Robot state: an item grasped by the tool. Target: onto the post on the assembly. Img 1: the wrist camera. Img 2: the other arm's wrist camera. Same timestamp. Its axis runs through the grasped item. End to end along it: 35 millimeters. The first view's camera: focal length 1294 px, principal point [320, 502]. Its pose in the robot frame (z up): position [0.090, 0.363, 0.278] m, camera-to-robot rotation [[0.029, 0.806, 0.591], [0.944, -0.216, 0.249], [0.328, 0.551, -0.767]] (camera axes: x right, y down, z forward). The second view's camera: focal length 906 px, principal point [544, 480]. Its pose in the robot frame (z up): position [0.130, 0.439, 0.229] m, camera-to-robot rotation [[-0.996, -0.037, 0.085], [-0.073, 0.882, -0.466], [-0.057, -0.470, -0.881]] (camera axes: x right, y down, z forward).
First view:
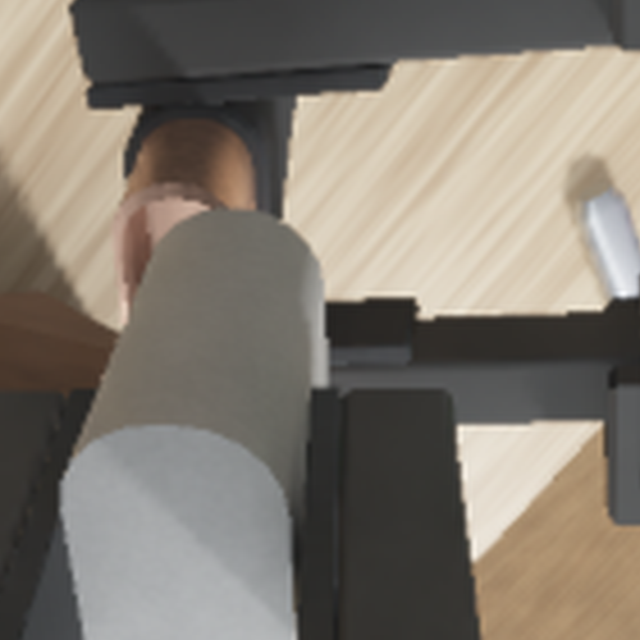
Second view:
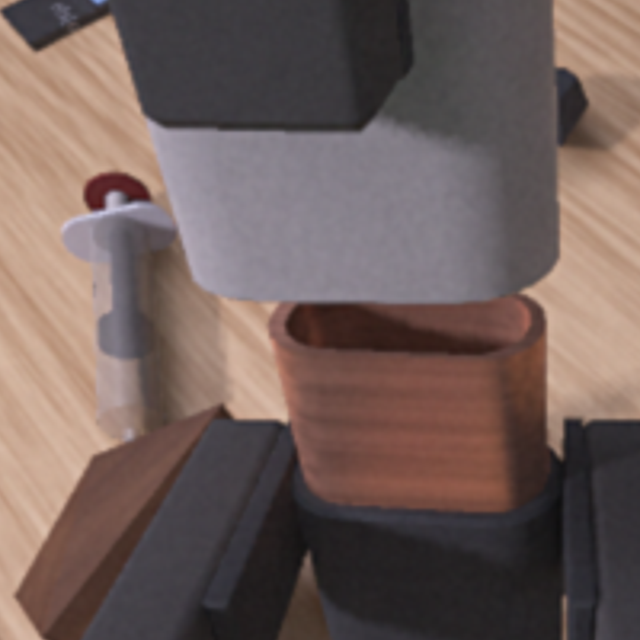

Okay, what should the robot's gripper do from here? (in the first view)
Tilt the item's rear end 3° right and 2° toward the camera, pivoting on its leading end. Shift the item 6.5 mm left and 1.7 mm away from the camera. Then guide it straight on.
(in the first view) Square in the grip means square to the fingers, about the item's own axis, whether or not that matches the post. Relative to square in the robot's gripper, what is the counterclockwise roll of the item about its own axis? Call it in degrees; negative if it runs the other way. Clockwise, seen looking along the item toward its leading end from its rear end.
0
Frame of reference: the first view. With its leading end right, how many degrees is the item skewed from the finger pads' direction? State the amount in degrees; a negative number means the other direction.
+3
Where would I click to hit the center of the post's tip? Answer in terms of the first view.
[182, 307]
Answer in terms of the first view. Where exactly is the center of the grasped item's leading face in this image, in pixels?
[241, 353]
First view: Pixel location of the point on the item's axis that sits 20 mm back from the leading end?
[211, 476]
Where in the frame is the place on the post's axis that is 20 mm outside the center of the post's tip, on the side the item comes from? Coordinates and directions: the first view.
[158, 410]
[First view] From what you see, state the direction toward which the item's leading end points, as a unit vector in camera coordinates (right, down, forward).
[0.07, -0.60, 0.79]
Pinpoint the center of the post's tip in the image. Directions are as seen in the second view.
[407, 319]
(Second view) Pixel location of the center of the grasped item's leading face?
[377, 257]
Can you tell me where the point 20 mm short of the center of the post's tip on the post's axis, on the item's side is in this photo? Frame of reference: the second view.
[379, 101]
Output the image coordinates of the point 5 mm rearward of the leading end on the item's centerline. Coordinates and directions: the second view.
[368, 198]
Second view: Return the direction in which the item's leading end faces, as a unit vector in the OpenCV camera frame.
[0.04, 0.78, 0.62]
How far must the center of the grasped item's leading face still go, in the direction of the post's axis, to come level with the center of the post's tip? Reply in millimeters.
9.9 mm
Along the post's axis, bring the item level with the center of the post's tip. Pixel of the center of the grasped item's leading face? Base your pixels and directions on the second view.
[392, 358]
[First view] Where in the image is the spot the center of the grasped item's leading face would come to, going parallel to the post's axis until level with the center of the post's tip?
[248, 306]
